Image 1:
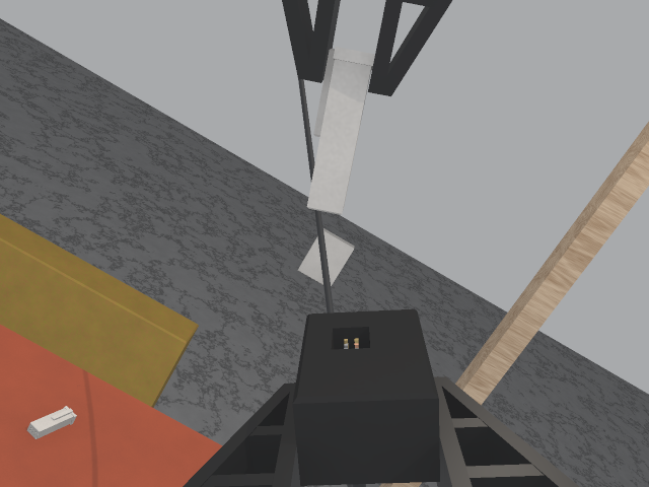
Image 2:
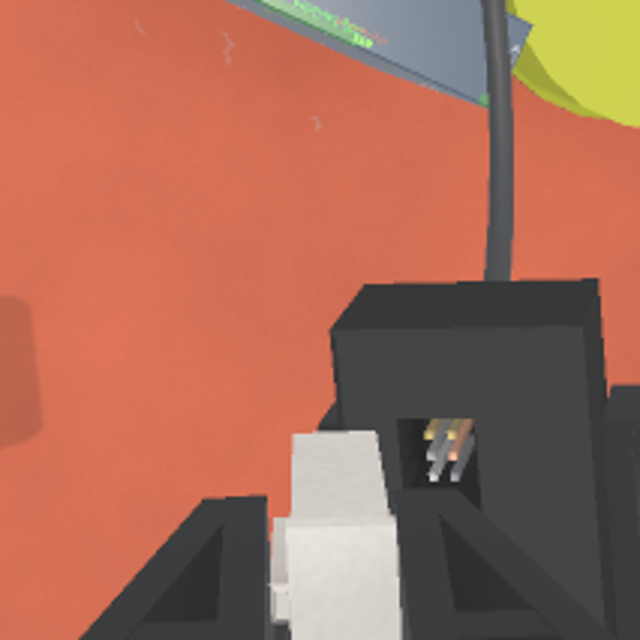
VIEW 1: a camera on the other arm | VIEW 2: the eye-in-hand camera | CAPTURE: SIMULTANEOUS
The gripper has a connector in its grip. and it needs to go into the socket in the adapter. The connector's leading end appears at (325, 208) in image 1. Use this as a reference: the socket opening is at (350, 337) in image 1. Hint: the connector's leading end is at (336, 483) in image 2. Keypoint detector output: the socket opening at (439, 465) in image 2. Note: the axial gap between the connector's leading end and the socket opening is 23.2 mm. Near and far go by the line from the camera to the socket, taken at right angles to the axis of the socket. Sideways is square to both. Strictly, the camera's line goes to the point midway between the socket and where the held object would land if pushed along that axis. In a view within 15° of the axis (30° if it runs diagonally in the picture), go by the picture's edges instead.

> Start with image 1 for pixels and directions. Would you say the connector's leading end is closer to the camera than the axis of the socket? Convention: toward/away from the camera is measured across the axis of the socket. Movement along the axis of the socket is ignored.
no

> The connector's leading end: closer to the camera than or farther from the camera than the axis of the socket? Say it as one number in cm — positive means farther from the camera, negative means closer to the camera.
0.76
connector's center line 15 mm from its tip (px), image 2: (340, 540)
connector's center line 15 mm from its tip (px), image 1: (341, 129)
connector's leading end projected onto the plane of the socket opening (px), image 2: (394, 387)
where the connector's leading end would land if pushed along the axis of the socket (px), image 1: (333, 321)

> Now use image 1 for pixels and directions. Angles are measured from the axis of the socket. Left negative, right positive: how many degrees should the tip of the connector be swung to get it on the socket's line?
15°

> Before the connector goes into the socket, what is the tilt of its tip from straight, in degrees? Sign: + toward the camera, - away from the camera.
+6°

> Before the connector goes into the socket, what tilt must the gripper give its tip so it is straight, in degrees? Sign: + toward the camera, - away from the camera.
-6°
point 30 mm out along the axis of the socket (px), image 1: (341, 180)
